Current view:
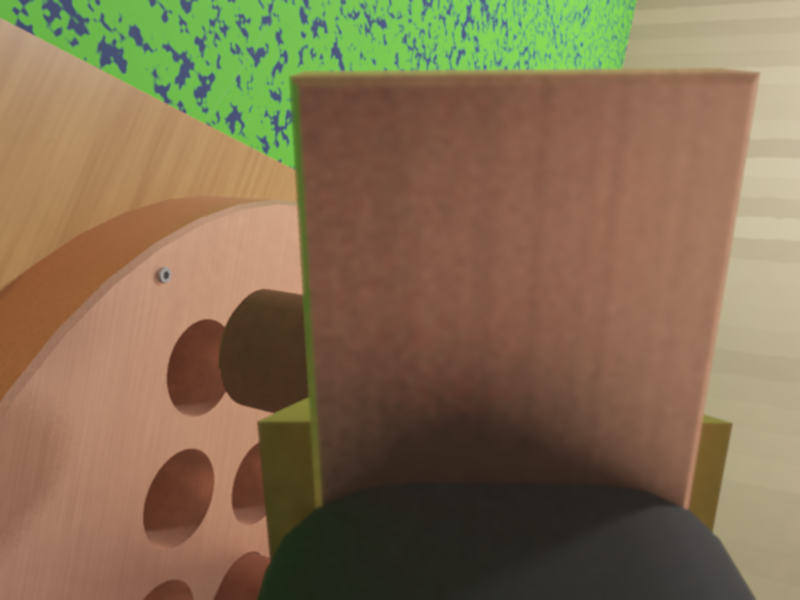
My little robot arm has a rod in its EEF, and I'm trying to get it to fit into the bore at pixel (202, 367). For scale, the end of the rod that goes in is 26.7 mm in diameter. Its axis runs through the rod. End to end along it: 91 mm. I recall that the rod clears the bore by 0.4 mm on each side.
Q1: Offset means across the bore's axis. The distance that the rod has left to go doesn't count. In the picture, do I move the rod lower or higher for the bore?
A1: Move it lower in the picture.
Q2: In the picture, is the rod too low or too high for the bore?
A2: It's too high in the picture.
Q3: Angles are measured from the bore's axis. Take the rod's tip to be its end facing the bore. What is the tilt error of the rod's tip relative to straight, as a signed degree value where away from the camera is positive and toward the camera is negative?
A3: -2°
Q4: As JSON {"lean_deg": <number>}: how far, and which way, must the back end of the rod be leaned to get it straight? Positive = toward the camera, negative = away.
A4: {"lean_deg": 2}
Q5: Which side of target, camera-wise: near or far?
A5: Near.
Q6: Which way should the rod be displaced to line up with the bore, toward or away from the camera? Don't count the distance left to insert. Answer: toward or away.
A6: away
